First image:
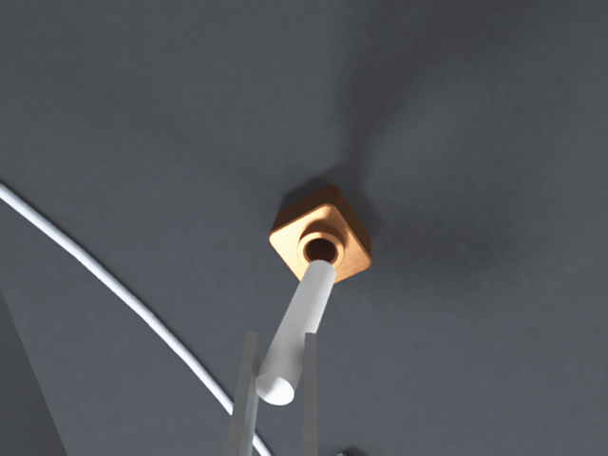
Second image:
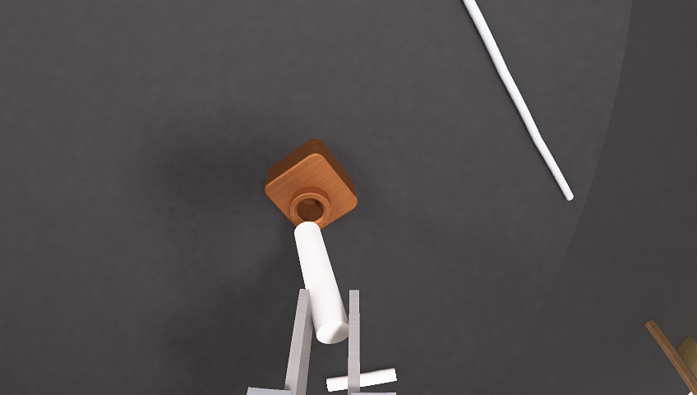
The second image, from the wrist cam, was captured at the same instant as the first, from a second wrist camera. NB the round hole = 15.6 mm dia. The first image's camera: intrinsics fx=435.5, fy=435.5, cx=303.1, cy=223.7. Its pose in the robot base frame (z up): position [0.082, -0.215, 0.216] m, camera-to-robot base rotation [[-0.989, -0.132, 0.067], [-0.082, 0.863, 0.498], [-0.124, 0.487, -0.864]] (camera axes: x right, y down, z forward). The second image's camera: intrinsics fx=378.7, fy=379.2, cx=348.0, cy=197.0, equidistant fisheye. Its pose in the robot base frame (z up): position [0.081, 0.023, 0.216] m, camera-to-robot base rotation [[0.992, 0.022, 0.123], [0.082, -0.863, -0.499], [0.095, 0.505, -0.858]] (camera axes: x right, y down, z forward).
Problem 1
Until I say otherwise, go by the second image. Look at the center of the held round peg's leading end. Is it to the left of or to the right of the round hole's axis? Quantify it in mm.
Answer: 1.9 mm left
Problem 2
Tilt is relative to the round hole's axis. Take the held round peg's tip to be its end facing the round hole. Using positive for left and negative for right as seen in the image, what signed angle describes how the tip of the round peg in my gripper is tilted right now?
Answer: 8°
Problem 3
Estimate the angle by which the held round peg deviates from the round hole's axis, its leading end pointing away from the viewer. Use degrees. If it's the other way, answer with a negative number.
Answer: 0
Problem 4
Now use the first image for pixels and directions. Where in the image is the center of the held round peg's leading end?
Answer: (321,272)
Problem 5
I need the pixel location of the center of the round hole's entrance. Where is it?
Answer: (320,252)
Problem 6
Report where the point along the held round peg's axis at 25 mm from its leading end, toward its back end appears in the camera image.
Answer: (307,306)
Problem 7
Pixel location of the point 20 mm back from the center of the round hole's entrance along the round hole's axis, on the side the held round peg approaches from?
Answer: (316,276)
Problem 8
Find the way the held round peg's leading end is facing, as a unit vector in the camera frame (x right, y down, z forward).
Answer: [0.26, -0.46, 0.85]
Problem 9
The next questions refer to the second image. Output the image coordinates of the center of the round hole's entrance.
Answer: (310,211)
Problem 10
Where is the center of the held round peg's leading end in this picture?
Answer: (307,232)
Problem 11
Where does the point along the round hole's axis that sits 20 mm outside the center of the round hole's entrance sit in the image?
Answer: (310,232)
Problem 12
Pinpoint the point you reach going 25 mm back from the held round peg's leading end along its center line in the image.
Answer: (314,262)
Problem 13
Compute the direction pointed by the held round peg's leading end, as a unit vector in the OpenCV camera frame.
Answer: [-0.23, -0.50, 0.83]
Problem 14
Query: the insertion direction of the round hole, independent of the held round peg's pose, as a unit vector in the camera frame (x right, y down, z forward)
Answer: [-0.10, -0.50, 0.86]
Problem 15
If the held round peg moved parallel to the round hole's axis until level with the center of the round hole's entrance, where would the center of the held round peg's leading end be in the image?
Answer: (307,213)
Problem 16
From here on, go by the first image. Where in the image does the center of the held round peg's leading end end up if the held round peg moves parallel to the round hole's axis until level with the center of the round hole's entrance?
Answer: (324,251)
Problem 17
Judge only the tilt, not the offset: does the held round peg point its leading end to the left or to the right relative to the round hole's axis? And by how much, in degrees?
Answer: 8° right
